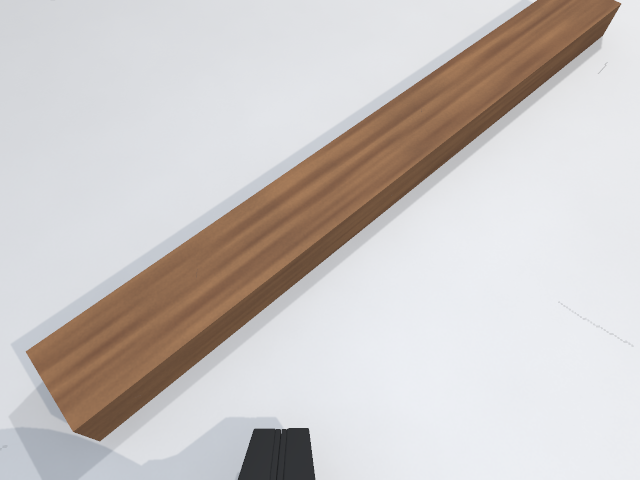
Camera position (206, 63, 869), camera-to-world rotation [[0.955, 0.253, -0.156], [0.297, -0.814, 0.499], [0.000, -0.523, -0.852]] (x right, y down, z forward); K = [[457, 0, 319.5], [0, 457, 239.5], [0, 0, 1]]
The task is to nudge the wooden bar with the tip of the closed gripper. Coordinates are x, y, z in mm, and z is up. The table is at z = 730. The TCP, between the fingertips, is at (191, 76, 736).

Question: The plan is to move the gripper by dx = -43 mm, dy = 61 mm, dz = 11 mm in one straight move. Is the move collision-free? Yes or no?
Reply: No
